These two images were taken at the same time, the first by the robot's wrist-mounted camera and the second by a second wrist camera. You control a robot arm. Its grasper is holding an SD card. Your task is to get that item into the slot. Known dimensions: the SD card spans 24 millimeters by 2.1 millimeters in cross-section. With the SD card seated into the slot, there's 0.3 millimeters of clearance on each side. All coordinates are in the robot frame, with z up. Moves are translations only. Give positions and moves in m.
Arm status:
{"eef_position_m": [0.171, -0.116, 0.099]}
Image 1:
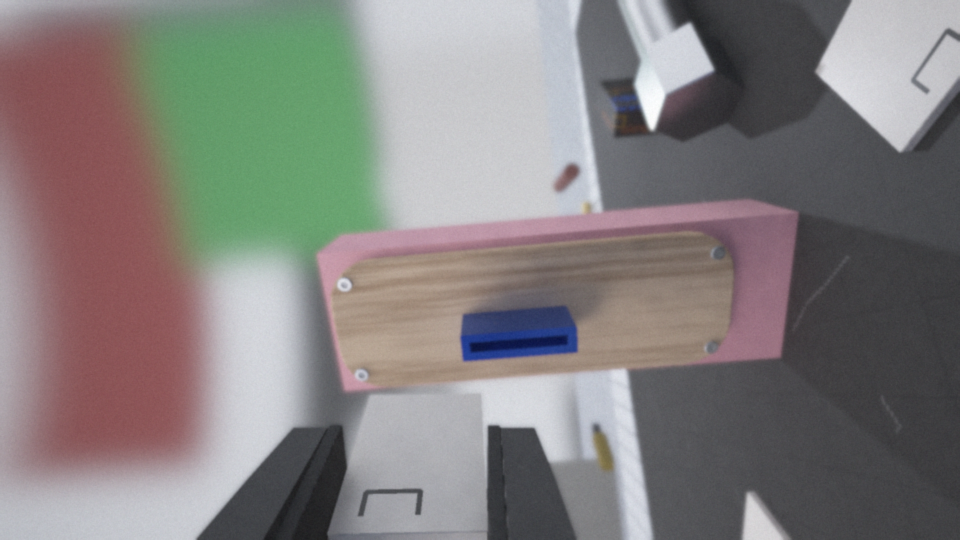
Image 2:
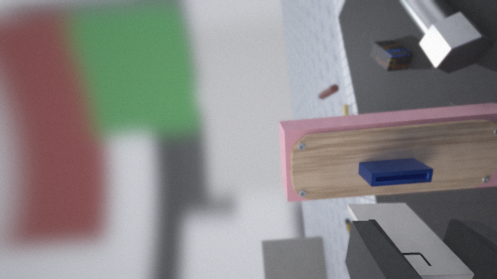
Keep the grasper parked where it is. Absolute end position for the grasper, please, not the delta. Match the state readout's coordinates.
[0.171, -0.116, 0.099]
